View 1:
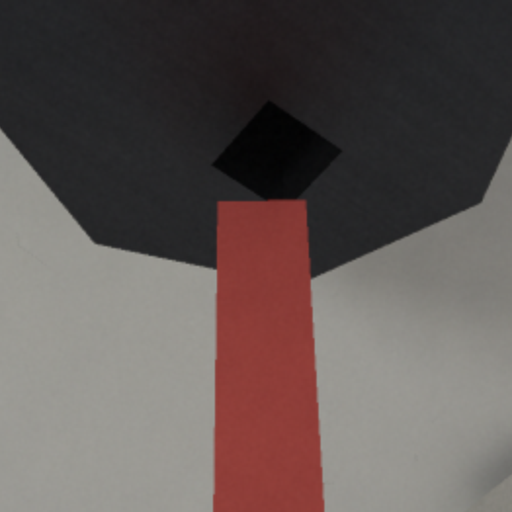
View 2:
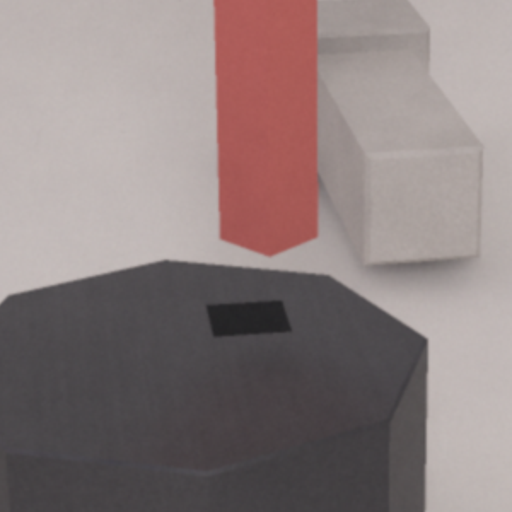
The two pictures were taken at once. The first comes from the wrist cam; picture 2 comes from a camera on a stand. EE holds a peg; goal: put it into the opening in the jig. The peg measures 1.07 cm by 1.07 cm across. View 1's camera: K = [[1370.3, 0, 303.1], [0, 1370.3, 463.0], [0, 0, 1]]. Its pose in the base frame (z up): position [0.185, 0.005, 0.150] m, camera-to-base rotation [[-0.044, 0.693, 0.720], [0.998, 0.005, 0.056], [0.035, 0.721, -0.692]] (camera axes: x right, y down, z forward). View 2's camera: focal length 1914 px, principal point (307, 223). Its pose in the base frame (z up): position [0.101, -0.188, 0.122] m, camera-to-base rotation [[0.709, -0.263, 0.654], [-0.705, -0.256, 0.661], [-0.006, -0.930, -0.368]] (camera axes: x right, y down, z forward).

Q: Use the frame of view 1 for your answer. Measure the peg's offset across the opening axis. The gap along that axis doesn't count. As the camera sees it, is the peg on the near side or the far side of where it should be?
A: the far side
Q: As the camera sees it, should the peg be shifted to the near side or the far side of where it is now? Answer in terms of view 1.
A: the near side
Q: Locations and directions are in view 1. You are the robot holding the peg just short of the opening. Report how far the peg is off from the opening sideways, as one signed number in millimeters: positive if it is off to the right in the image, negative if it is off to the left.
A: -2.1 mm
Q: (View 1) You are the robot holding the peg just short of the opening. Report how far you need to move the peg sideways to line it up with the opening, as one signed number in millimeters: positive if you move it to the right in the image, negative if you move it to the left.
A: +2.1 mm
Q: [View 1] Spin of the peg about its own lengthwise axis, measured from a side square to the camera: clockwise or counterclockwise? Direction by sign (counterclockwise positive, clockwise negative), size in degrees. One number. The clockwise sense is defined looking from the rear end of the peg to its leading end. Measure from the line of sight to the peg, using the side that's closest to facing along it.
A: 0
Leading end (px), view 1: (262, 236)
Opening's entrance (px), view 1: (276, 157)
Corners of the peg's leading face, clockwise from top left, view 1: (217, 201), (305, 200), (305, 269), (221, 271)
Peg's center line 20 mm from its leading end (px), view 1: (265, 342)
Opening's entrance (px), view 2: (248, 318)
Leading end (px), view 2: (268, 238)
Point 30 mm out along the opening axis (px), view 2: (244, 135)
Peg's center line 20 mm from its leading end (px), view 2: (267, 114)
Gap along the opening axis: 13.1 mm
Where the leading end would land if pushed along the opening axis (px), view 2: (270, 316)
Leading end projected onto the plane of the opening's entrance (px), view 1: (261, 175)
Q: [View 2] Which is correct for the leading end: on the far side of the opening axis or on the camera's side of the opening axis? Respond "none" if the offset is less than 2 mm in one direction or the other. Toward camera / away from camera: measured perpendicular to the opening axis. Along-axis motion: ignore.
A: none
